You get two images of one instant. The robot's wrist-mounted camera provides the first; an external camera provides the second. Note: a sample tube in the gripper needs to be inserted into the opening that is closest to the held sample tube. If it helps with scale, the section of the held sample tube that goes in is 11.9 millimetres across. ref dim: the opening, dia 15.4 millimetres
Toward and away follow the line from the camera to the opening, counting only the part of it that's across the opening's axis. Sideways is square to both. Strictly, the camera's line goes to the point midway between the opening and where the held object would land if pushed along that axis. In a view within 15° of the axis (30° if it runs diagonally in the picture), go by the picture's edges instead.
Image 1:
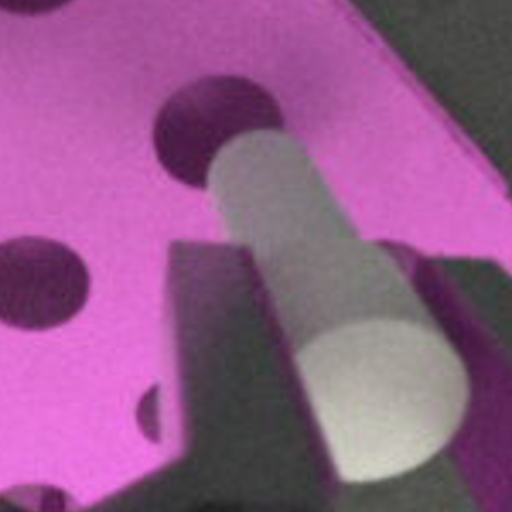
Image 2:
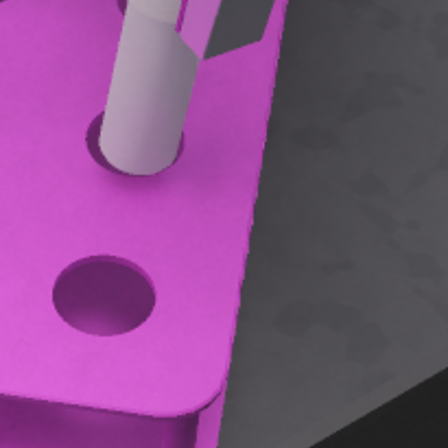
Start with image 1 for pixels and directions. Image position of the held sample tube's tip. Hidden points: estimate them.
(258, 175)

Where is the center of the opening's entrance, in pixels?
(217, 134)

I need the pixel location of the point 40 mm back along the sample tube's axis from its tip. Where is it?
(347, 360)

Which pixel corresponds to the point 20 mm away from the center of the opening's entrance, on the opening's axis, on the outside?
(241, 224)

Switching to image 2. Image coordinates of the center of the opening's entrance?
(135, 139)

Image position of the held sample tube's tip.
(137, 150)

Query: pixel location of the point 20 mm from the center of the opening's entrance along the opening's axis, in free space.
(142, 47)

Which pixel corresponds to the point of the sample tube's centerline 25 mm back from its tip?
(165, 24)

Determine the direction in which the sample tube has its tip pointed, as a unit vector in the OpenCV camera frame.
[-0.07, 0.61, 0.79]

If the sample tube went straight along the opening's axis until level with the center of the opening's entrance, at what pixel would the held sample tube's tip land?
(135, 167)

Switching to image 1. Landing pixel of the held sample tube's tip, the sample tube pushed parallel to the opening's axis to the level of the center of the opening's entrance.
(253, 159)

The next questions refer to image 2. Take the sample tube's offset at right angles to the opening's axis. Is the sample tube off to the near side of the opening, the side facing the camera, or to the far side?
near

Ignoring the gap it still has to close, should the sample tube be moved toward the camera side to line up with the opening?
No

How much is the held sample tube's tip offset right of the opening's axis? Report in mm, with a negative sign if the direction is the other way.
0.4

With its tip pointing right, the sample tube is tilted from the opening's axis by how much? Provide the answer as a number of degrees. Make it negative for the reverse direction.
-6

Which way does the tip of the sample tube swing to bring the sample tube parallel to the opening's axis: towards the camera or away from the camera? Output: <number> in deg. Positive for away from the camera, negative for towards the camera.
4

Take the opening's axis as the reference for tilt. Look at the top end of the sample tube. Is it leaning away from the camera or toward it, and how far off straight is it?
Away from the camera, 4 degrees

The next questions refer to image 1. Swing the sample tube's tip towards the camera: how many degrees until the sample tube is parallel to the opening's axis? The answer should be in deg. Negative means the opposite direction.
7
